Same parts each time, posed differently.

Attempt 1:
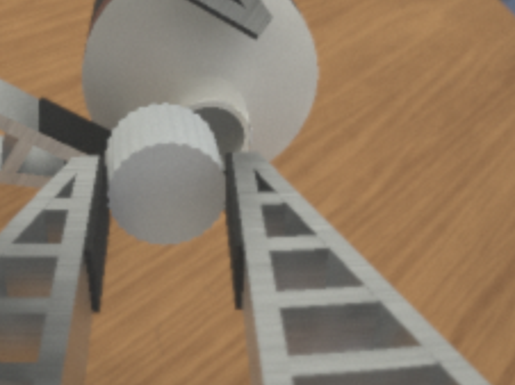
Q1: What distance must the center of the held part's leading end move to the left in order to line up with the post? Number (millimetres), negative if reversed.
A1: -8.8
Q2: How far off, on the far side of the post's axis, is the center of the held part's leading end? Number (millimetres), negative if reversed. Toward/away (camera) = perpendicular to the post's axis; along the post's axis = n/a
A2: 0.5
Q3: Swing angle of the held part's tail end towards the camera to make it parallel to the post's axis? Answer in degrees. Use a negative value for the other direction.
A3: -0.2
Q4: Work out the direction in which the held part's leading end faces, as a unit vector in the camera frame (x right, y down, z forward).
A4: [-0.12, -0.40, 0.91]

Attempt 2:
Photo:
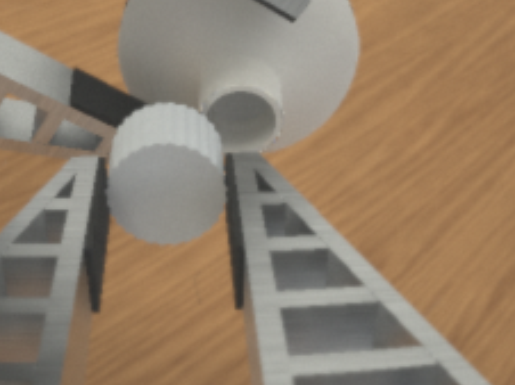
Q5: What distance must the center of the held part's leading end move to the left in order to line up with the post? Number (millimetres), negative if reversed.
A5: -12.7
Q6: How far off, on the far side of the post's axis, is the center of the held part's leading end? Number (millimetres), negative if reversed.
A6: 4.8
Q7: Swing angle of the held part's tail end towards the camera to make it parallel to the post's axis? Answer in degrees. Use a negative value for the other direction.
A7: -5.7
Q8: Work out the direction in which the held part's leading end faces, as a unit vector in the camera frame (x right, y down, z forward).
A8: [-0.04, -0.42, 0.91]

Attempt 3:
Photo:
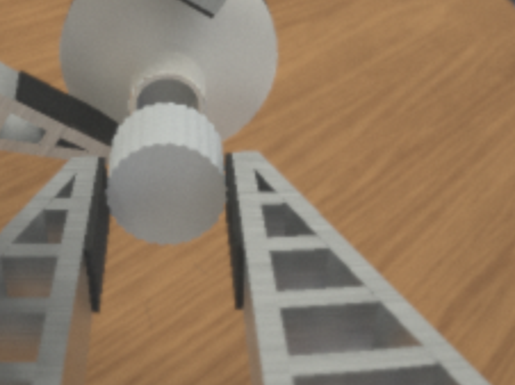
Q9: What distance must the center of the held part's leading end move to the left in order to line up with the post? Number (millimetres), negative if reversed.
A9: 0.0
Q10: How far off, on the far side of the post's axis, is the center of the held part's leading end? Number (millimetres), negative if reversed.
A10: 0.0
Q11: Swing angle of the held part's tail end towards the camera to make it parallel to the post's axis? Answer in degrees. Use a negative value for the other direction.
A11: 0.0
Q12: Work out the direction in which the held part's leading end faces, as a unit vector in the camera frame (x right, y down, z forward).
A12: [-0.04, -0.42, 0.91]

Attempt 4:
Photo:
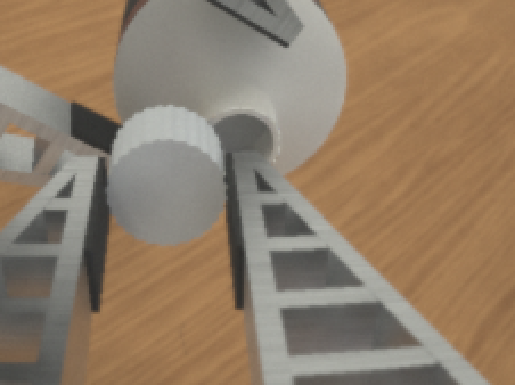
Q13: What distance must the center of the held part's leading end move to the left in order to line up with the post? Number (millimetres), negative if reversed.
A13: -13.1
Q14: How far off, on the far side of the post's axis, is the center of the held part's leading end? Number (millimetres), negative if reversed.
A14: -0.9
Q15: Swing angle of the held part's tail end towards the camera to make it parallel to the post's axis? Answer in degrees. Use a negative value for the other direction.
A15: -4.3
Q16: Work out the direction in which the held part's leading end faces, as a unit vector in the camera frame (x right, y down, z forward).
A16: [-0.04, -0.35, 0.94]
